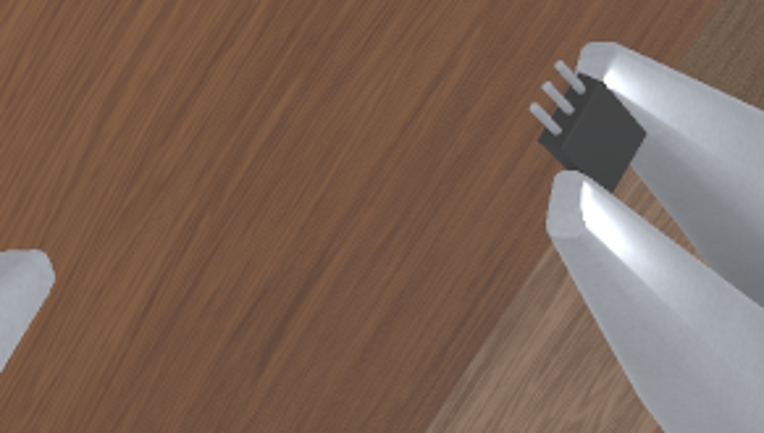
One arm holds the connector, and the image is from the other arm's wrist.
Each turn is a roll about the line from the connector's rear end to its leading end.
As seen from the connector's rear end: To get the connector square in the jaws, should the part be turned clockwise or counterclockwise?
Clockwise
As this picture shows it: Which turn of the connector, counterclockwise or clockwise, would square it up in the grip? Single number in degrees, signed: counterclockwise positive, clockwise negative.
21
